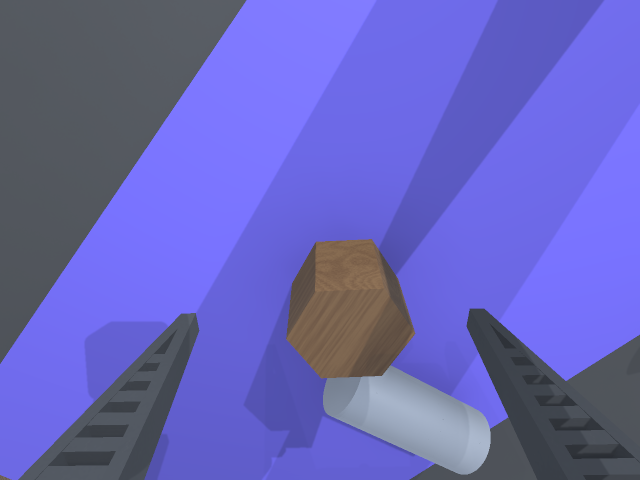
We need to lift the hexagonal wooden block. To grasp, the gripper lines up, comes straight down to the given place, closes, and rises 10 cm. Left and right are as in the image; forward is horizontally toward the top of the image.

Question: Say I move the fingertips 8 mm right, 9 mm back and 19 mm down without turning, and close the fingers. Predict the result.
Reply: The fingers miss it, and close on air.

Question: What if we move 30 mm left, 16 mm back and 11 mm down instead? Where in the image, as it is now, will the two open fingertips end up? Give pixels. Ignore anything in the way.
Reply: (125, 339) and (360, 335)

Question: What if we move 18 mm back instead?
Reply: (205, 367) and (458, 363)

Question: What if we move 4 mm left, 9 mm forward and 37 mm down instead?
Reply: (210, 236) and (428, 232)

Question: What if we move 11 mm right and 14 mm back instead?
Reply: (240, 356) and (497, 352)

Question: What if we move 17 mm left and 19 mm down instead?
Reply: (161, 284) and (397, 280)

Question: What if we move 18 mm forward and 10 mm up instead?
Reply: (176, 290) and (493, 285)

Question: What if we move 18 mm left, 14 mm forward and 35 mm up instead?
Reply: (51, 379) and (443, 373)
